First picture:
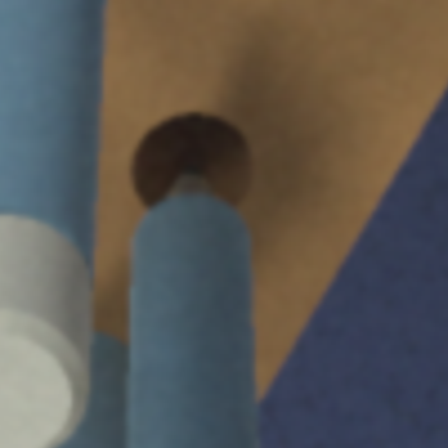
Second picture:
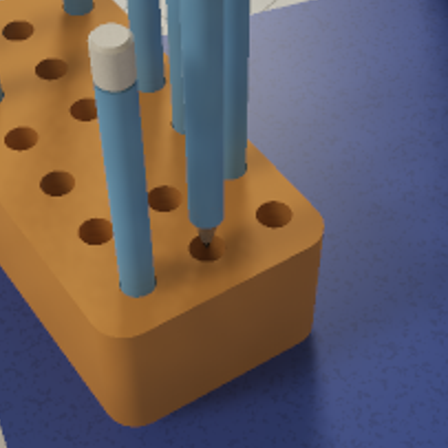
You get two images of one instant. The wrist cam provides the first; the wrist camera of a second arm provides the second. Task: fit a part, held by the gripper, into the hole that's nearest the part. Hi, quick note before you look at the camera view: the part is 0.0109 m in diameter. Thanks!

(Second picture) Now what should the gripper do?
It's lined up and straight, so push it straight in.
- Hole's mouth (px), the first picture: (192, 170)
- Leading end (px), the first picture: (190, 170)
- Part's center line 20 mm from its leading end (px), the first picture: (191, 284)
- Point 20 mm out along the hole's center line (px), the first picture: (193, 284)
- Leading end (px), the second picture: (206, 247)
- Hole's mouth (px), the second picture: (207, 247)
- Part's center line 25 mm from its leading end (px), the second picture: (205, 188)
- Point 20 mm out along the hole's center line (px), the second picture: (206, 201)
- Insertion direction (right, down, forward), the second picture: [0.02, 0.50, 0.87]
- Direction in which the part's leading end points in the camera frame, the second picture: [0.02, 0.50, 0.87]
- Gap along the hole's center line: 0.2 mm
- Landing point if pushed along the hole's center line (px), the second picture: (206, 247)
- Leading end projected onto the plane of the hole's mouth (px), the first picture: (190, 169)
